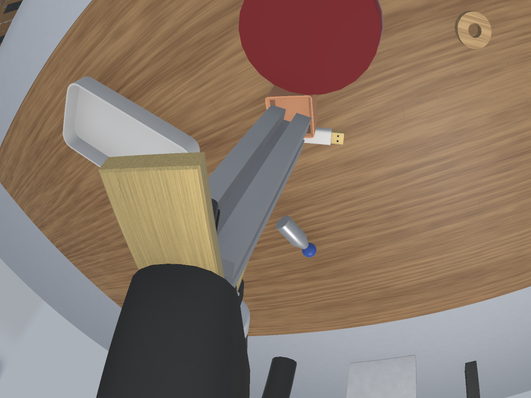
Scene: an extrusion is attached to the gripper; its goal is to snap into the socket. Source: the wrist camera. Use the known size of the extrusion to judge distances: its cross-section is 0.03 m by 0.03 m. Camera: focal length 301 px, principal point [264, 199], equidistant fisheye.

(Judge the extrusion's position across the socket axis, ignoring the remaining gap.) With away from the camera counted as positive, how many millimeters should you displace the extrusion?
2 mm
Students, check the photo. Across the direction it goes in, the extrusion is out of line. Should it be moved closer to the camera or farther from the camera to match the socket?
Farther
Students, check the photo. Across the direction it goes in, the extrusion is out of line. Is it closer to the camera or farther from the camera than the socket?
Closer
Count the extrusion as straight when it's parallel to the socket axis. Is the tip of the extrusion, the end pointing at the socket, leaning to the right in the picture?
Yes
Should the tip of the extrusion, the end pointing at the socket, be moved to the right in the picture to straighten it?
No
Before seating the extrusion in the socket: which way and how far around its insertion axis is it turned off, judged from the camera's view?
clockwise 19°
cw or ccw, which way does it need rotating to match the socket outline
ccw
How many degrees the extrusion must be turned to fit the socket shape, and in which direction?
19° counterclockwise
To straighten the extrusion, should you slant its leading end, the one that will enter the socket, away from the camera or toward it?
away
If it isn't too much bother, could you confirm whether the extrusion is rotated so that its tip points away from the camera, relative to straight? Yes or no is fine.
No
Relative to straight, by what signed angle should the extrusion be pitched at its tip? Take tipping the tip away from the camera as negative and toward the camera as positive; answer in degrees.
-2°
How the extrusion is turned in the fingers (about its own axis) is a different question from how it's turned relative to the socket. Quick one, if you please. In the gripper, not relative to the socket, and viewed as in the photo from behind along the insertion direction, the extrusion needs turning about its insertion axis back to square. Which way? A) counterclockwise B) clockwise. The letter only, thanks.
A
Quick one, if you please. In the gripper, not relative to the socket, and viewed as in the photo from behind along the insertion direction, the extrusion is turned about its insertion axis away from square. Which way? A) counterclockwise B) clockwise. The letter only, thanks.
B
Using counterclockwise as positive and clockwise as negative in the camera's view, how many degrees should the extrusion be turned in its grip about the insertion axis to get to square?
+12°
